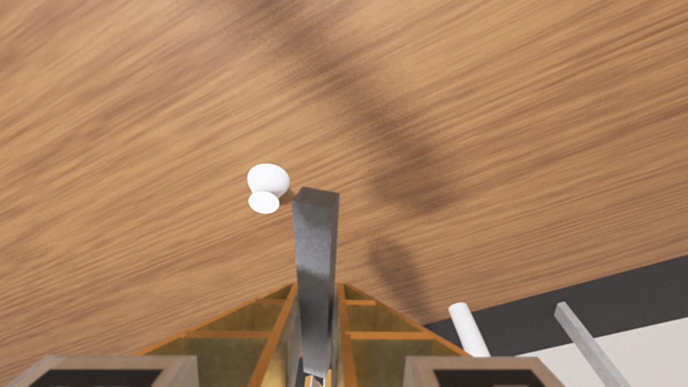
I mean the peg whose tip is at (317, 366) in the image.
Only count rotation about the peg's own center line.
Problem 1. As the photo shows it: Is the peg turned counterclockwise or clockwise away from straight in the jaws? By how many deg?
clockwise, 16°
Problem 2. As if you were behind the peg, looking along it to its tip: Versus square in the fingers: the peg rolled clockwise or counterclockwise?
clockwise
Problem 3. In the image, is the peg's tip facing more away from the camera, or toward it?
away
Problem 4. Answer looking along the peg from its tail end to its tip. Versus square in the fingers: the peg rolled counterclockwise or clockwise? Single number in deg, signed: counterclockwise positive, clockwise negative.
-16
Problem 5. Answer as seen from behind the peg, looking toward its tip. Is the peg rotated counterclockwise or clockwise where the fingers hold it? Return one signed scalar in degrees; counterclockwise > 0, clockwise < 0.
-16
